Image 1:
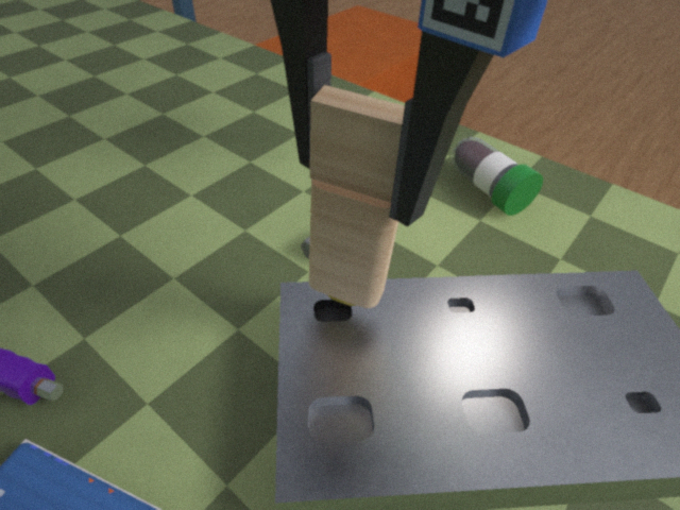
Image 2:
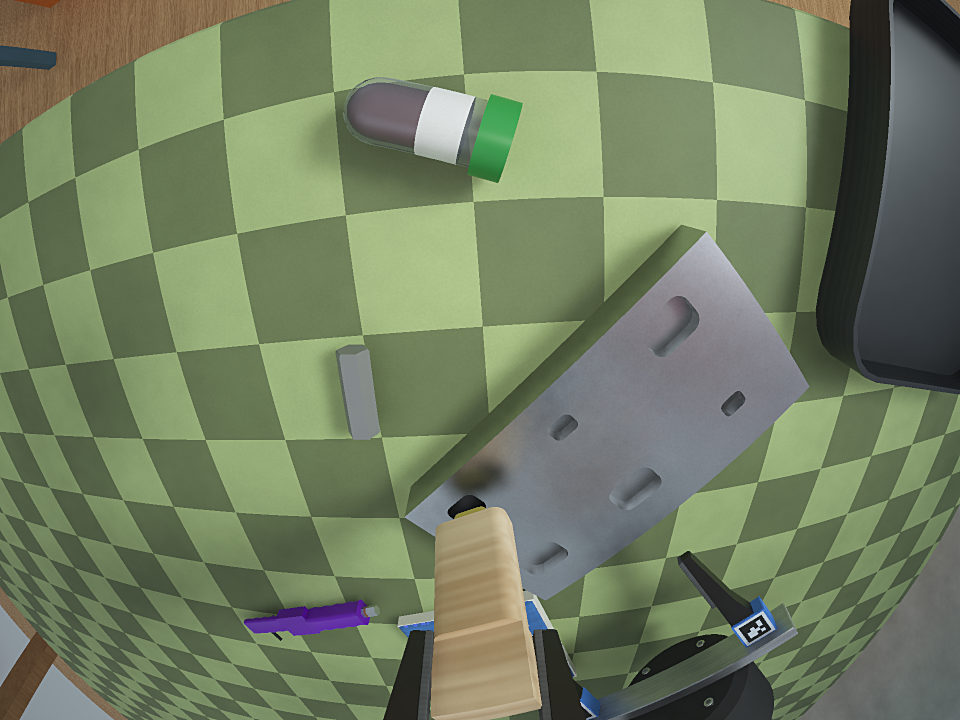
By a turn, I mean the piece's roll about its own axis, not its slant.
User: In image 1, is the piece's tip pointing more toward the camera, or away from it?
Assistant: away
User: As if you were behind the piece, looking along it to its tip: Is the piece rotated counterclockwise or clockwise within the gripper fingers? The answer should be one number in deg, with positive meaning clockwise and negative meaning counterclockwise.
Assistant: -21.4
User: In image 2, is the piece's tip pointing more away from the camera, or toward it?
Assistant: away
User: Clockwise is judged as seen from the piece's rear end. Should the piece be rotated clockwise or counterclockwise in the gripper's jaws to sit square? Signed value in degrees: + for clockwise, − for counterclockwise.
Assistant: 21.4
